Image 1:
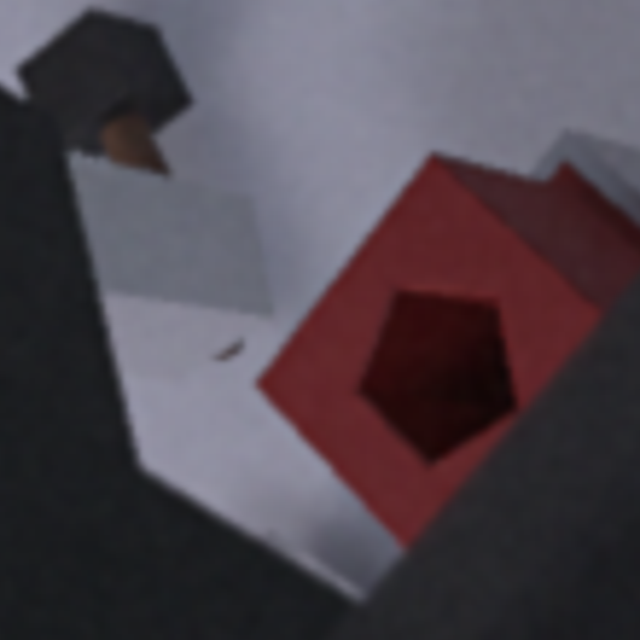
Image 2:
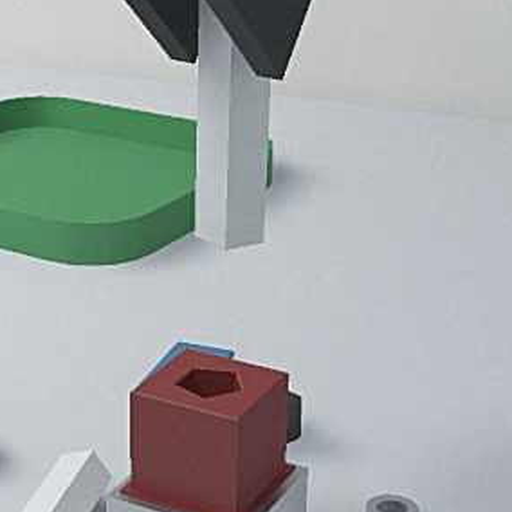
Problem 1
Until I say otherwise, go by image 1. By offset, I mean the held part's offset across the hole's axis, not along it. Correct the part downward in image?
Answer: Yes
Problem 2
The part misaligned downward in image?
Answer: No
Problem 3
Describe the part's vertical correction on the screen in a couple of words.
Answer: Move it down
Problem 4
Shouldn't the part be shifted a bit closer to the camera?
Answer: Yes
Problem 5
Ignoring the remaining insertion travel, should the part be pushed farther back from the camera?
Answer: No.
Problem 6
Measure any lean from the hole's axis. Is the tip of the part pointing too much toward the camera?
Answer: No
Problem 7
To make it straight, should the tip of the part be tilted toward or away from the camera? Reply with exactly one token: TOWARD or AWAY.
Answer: TOWARD
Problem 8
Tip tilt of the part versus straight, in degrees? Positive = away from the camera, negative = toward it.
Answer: +6°
